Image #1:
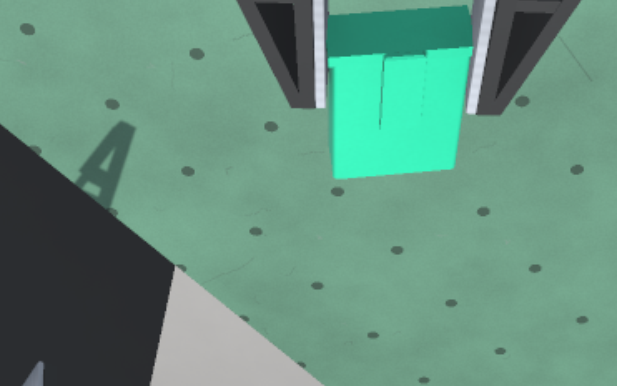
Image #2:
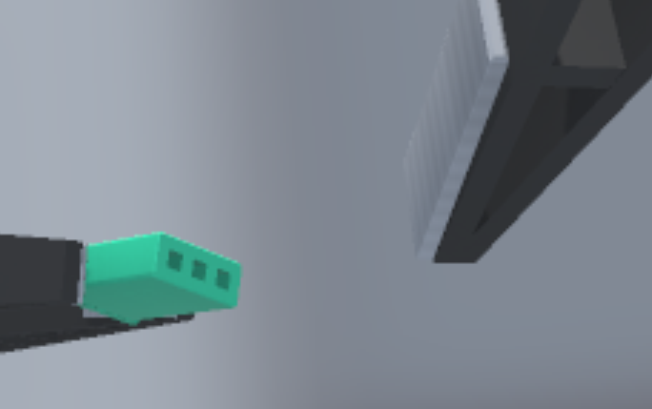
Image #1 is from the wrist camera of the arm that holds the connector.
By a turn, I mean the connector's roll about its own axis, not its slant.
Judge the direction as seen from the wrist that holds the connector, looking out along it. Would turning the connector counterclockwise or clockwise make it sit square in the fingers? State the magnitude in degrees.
clockwise, 9°
